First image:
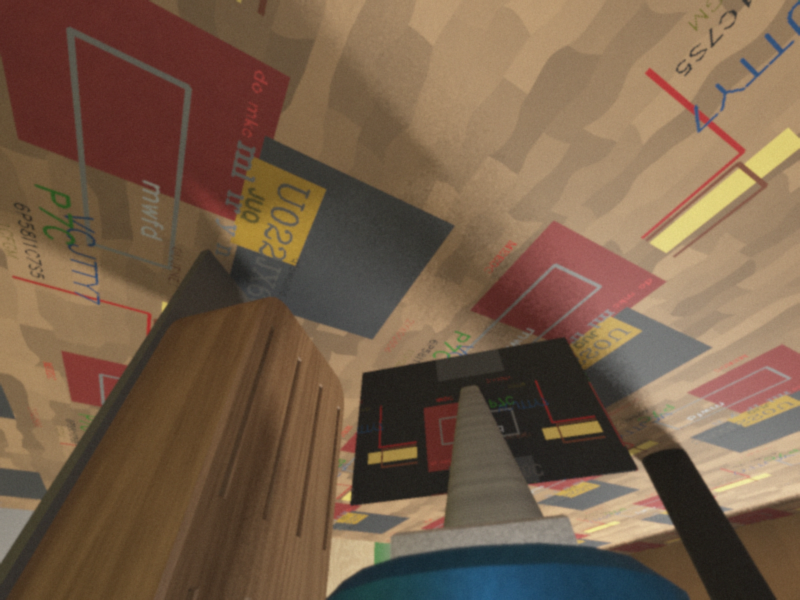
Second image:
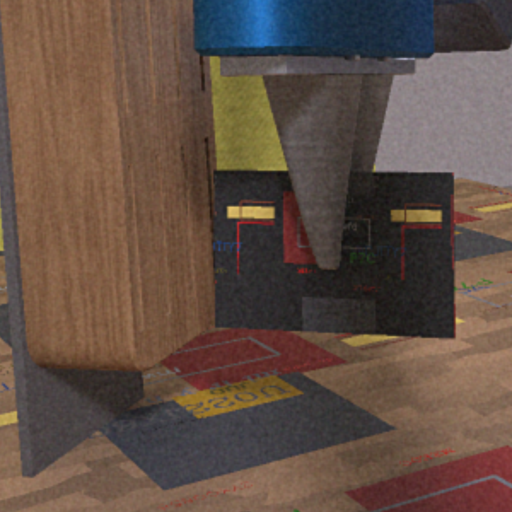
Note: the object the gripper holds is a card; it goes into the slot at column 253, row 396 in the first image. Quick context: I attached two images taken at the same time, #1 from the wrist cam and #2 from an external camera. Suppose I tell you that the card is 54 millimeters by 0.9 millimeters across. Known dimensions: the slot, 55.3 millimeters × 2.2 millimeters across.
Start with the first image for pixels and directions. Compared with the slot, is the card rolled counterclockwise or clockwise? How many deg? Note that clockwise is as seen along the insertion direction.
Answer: clockwise, 6°

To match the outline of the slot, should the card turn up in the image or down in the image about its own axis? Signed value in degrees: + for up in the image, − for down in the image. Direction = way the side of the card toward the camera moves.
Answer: -6

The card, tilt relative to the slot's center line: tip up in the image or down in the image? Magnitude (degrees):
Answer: up, 1°

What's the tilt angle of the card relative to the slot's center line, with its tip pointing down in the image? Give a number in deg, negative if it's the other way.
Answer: -1

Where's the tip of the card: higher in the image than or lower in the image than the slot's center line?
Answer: lower

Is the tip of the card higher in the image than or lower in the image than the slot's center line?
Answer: lower

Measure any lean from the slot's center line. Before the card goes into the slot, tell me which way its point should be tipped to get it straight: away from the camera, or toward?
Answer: Away

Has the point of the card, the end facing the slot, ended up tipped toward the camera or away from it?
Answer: Toward the camera

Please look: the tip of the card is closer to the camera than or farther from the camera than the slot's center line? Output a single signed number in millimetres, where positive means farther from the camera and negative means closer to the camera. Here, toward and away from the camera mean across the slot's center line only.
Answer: +36
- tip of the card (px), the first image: (357, 428)
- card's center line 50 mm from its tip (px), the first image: (490, 408)
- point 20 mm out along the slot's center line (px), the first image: (314, 384)
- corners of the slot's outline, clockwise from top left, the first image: (272, 326), (275, 330), (225, 497), (219, 494)
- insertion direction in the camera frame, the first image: [-0.96, 0.22, 0.17]
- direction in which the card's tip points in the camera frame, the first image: [-0.97, 0.20, 0.14]
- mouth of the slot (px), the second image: (211, 211)
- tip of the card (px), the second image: (214, 248)
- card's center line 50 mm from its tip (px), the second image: (350, 252)
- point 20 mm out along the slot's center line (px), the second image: (261, 211)
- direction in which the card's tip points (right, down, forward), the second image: [-0.96, 0.01, 0.29]
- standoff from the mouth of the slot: 19 mm
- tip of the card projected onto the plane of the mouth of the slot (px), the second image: (165, 247)
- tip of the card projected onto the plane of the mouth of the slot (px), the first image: (312, 436)

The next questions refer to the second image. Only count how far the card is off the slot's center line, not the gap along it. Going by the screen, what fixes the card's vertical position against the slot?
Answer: Bring it higher

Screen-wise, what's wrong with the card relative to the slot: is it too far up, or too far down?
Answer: It's too far down on the screen.
